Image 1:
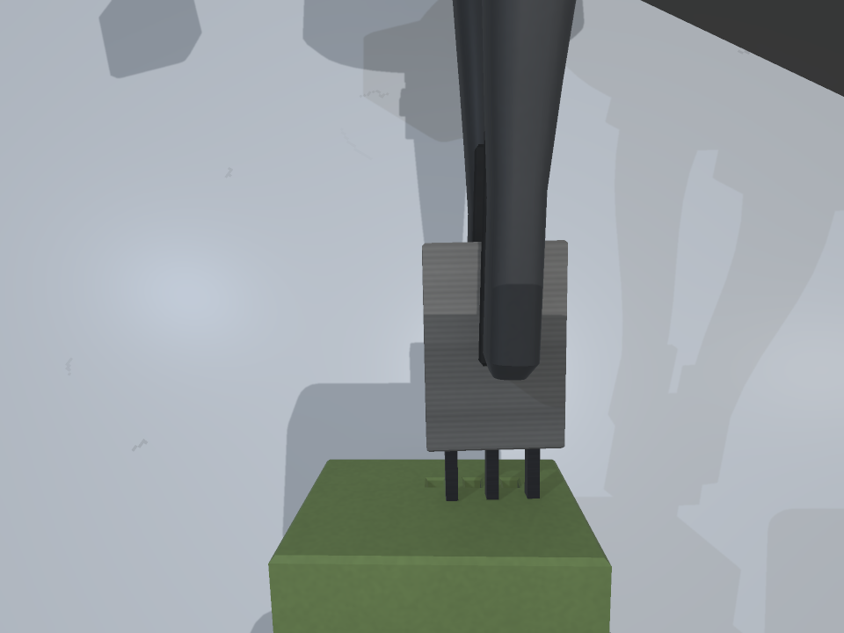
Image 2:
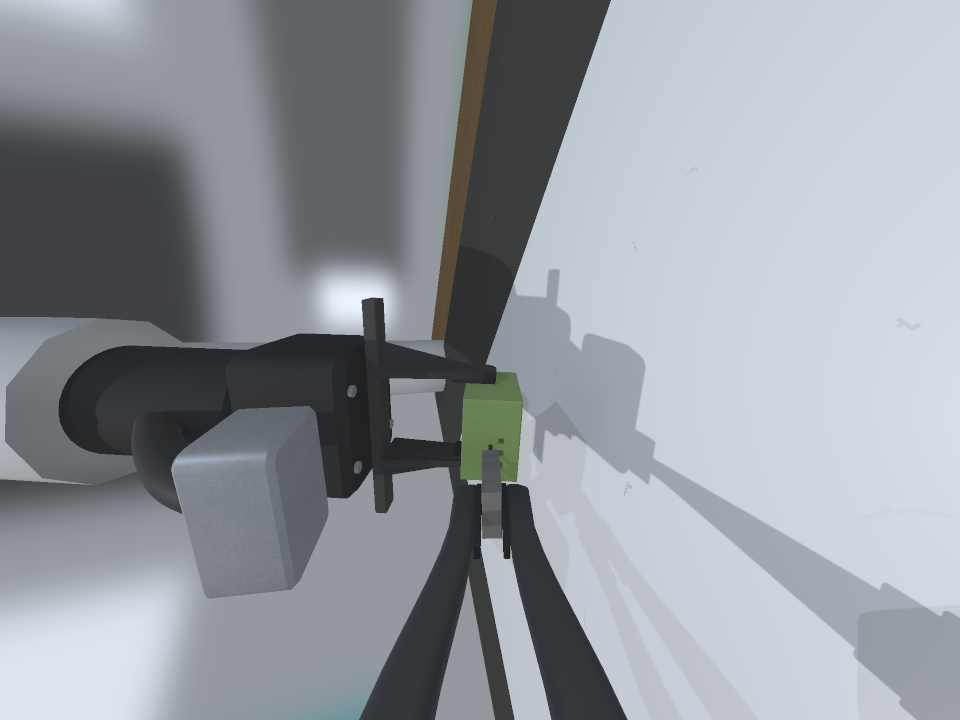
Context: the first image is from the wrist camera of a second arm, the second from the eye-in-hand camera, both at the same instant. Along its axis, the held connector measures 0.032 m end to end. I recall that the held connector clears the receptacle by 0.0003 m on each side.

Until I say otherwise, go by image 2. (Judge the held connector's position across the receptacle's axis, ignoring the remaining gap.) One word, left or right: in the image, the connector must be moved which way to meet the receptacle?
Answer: right

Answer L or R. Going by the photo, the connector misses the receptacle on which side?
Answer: L
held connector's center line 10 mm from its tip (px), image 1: (491, 420)
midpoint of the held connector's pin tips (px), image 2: (490, 458)
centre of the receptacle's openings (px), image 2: (500, 453)
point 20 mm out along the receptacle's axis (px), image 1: (471, 336)

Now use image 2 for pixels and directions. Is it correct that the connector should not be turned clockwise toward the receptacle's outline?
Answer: No
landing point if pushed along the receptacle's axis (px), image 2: (490, 457)
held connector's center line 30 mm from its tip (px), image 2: (491, 512)
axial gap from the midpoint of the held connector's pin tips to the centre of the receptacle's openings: 0 mm

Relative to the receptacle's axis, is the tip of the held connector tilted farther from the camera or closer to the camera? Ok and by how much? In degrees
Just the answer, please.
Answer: 0°
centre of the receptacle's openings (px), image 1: (472, 482)
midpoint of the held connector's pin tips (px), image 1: (491, 496)
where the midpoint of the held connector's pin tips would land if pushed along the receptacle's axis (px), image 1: (491, 497)
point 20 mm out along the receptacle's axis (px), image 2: (502, 485)

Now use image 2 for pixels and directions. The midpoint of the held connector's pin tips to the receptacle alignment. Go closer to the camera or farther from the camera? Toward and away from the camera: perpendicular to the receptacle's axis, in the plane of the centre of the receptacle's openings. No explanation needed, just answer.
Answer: closer

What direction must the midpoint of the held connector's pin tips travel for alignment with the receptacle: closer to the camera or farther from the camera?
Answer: closer
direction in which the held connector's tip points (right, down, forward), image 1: [0.02, 0.99, 0.12]

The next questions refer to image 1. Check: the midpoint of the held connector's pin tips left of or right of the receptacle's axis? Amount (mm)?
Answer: right, 2 mm

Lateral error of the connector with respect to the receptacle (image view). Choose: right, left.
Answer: Right
